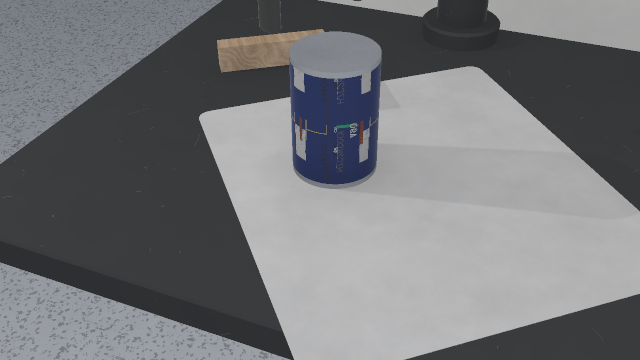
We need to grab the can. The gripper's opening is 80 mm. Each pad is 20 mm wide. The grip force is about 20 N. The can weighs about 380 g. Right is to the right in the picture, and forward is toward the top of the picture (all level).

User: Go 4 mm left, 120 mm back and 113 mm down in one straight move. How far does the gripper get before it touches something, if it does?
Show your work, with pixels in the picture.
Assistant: Path of the gripper's tip: (314, 12) to (309, 211)
Height above the table: 128 mm to 15 mm
After 33 mm, a finger hits the can at (353, 33).
Answer: About 33 mm
